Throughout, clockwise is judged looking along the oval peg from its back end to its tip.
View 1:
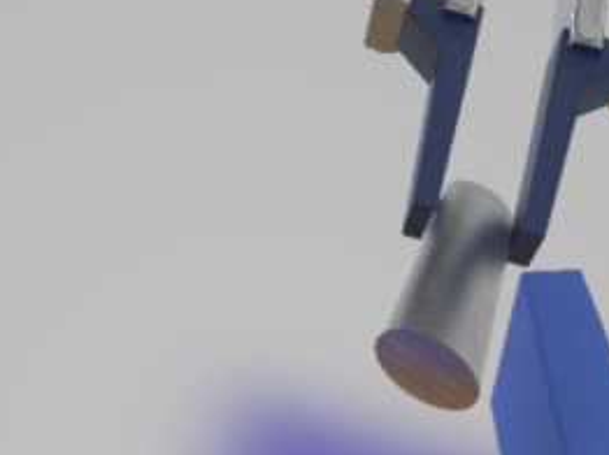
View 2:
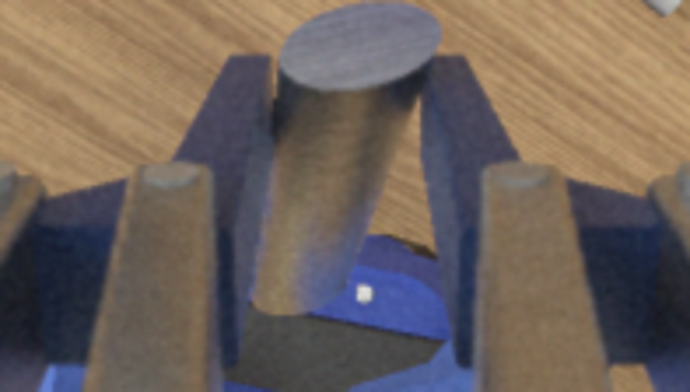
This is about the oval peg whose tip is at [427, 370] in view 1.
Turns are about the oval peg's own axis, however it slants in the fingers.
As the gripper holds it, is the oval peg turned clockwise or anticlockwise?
Anticlockwise

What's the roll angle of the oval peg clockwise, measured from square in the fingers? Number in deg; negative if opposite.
-18
